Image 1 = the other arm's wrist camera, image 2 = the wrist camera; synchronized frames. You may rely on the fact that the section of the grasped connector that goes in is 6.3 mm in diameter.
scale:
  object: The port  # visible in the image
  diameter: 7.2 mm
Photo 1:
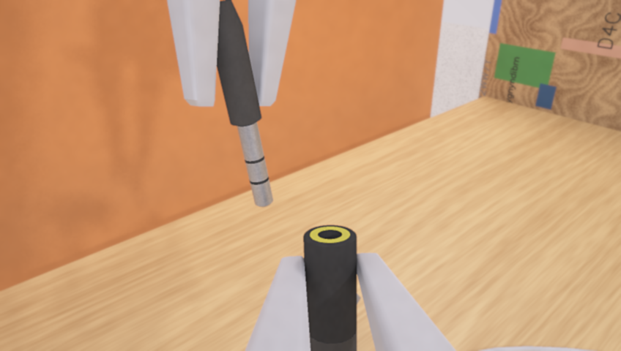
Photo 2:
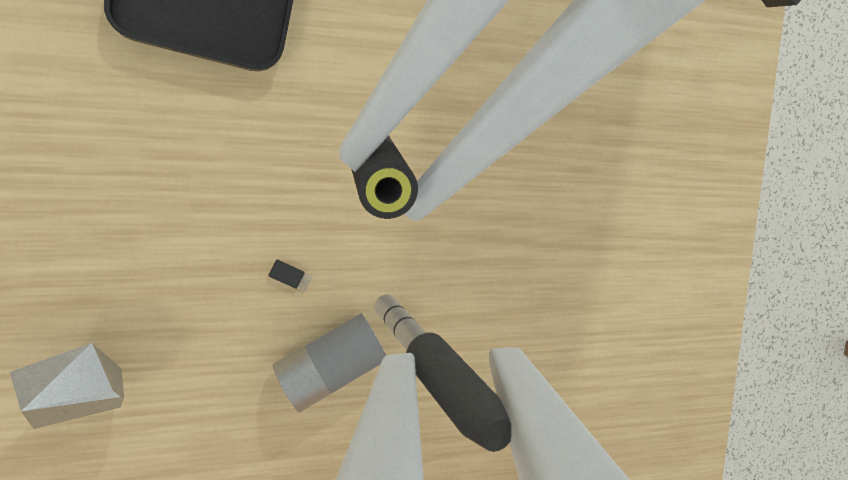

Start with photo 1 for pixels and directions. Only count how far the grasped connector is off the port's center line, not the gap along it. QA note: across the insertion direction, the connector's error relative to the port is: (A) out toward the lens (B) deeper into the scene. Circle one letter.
B
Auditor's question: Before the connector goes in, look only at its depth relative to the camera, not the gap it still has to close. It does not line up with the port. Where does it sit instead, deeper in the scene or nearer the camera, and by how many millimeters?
Deeper in the scene, 23.8 mm
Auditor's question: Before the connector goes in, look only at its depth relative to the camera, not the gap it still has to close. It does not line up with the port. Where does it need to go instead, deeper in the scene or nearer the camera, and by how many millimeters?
Nearer the camera, 23.8 mm
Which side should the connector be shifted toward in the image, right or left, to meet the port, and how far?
Right, 19.9 mm
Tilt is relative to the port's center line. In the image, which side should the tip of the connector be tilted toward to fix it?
Left
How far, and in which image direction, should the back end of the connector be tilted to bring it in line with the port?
7° to the right
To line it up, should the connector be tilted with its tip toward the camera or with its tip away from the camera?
Tilt it 10° with its tip toward the camera.
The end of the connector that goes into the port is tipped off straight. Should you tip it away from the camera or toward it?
toward
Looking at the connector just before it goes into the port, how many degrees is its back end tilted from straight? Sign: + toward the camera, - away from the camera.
+10°
